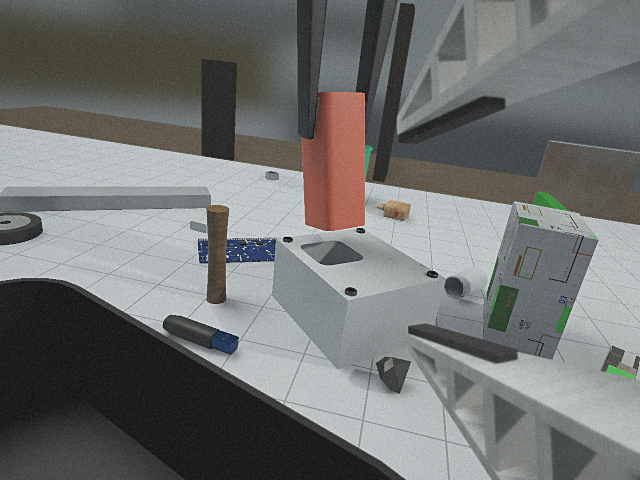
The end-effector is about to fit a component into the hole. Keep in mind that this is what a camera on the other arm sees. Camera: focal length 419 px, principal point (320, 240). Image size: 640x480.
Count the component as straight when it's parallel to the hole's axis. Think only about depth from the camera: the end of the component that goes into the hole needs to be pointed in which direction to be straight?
Away from the camera

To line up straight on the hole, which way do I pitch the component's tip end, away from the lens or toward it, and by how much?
Away from the lens, 8°

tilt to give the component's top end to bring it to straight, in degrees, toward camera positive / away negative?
+8°

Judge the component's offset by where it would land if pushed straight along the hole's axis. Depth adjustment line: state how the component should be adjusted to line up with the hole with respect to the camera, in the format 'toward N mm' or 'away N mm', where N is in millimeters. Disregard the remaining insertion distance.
toward 10.6 mm

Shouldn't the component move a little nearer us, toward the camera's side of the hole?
Yes

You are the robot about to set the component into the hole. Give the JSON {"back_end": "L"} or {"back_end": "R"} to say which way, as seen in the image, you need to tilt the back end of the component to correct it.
{"back_end": "R"}

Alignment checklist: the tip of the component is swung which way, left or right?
right
